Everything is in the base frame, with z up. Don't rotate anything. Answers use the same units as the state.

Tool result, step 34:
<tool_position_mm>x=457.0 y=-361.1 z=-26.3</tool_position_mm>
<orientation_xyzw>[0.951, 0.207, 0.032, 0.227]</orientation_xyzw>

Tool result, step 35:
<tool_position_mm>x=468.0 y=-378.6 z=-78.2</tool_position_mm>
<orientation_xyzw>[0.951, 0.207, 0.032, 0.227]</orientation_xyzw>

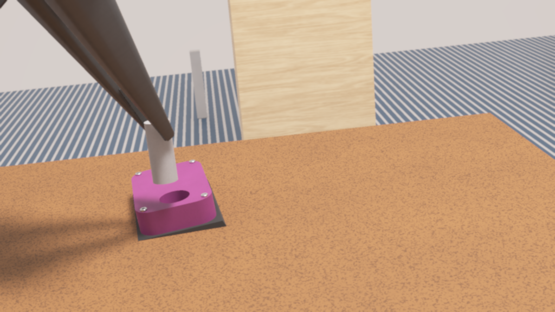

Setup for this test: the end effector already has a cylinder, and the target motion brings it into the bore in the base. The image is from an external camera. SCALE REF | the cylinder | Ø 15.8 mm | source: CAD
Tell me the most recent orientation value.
[0.951, 0.207, 0.032, 0.227]

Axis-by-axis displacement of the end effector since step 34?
x=11.0 y=-17.5 z=-51.9

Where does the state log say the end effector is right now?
x=468.0 y=-378.6 z=-78.2
